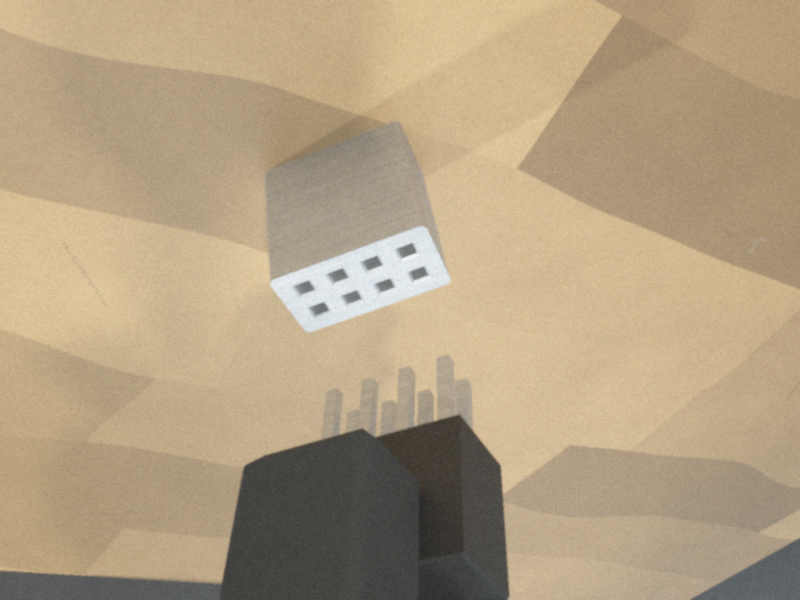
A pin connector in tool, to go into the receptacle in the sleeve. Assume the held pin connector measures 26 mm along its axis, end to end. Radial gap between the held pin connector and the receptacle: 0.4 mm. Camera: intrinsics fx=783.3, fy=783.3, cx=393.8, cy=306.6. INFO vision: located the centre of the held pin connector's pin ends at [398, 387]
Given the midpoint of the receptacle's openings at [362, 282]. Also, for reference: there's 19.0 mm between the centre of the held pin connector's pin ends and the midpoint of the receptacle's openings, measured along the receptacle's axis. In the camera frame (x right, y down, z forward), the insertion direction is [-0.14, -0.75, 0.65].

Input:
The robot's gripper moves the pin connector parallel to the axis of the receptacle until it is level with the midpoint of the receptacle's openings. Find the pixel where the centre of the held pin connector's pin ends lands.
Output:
[378, 276]
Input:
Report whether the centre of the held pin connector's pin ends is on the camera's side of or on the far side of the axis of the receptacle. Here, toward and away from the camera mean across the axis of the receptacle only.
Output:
camera's side
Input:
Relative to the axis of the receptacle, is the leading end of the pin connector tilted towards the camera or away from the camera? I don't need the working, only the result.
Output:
away
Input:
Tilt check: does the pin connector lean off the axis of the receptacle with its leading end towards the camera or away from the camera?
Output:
away
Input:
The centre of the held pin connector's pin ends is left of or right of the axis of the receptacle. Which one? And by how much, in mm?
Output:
right, 2.3 mm
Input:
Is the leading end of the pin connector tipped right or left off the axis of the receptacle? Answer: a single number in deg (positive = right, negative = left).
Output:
10.0
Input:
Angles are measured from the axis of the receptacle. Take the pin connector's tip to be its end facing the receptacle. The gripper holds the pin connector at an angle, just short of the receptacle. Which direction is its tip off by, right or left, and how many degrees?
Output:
Right, 10.0 degrees
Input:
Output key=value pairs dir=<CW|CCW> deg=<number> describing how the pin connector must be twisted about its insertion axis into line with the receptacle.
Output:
dir=CW deg=8.1
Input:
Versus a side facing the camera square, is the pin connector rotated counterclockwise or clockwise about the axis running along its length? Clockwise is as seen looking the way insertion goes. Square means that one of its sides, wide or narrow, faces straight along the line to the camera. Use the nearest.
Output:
counterclockwise
